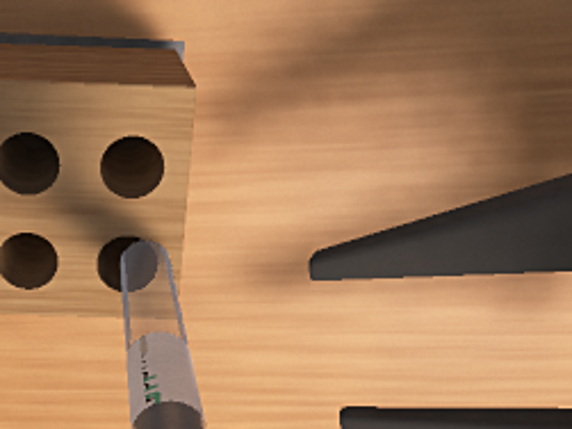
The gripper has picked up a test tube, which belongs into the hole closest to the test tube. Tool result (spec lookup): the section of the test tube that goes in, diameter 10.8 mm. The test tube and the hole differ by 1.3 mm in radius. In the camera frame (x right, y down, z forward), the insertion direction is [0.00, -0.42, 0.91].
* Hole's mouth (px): (127, 264)
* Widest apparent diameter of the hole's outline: 61 px
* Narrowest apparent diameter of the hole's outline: 56 px
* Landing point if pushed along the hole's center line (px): (144, 258)
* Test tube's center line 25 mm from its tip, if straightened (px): (152, 314)

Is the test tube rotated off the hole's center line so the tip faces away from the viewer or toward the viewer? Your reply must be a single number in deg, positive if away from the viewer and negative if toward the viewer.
0
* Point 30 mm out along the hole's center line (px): (132, 328)
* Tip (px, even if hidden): (145, 262)

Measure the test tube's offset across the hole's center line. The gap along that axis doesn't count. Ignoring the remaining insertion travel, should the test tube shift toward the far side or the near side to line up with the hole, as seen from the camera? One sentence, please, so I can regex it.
It should shift toward the far side.
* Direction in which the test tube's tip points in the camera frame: [0.00, -0.42, 0.91]
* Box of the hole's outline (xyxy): [96, 235, 157, 292]
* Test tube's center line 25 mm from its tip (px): (152, 314)
